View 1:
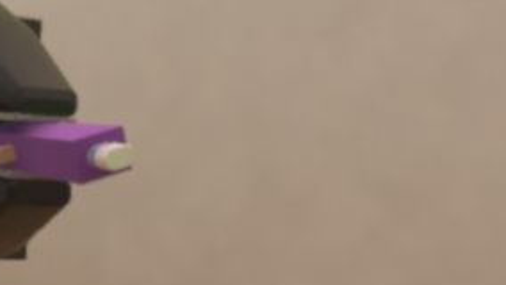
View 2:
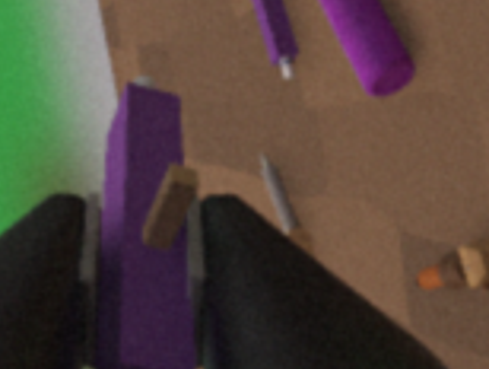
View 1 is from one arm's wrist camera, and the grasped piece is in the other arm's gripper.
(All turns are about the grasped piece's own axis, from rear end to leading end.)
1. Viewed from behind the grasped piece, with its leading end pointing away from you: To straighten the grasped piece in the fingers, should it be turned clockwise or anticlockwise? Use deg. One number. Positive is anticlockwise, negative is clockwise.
18
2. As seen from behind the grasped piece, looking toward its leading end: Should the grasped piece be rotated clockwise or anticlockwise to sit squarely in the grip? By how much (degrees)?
anticlockwise, 18°
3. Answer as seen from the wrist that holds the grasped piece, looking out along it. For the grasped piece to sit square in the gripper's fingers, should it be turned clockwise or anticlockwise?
anticlockwise
